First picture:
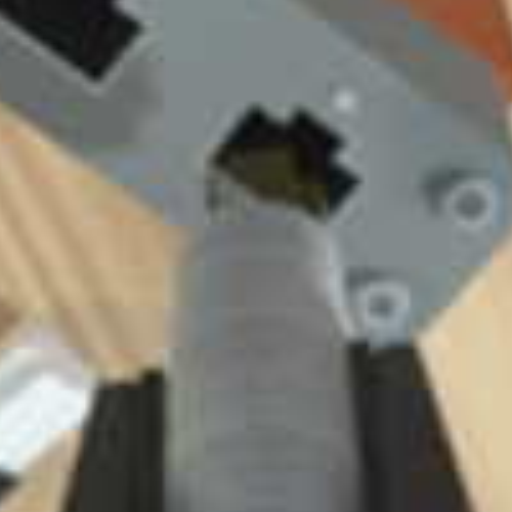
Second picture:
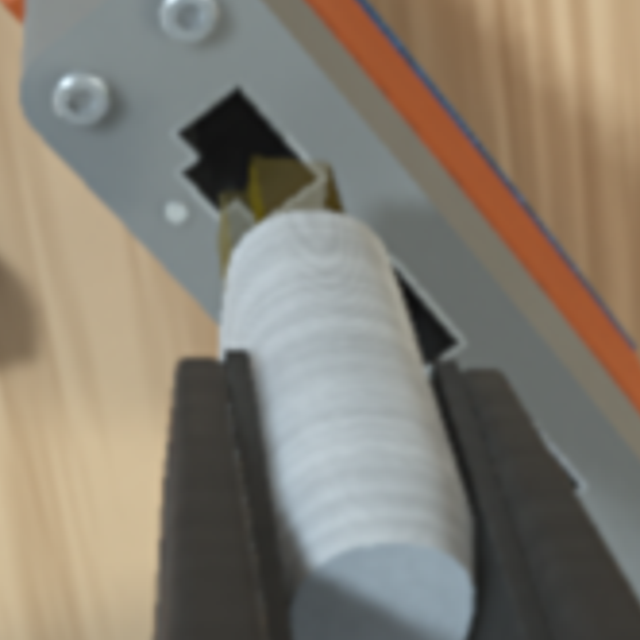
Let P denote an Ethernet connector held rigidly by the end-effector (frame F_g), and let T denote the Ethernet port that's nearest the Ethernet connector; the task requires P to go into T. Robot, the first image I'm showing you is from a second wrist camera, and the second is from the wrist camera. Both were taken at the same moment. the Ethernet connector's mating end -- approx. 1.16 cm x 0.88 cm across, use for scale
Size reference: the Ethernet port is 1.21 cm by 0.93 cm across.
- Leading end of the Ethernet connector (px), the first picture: (258, 214)
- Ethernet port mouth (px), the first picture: (284, 171)
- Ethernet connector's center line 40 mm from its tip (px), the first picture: (268, 475)
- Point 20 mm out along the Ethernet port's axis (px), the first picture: (288, 274)
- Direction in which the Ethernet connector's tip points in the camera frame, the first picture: [-0.14, -0.26, 0.96]
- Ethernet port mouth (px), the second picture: (248, 155)
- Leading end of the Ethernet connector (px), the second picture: (283, 220)
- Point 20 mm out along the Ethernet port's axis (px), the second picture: (271, 263)
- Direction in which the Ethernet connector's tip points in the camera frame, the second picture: [0.04, -0.41, 0.91]
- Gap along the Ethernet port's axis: 10.3 mm
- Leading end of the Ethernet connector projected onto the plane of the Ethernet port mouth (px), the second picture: (270, 167)
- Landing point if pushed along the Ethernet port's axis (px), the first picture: (258, 163)

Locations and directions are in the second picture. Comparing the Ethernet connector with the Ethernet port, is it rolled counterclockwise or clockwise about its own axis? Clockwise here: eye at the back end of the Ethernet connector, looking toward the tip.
Clockwise

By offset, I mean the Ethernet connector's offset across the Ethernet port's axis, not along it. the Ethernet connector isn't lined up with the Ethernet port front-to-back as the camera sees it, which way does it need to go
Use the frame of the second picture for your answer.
forward, toward the camera

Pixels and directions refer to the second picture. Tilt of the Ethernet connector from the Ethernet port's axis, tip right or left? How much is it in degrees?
0 degrees
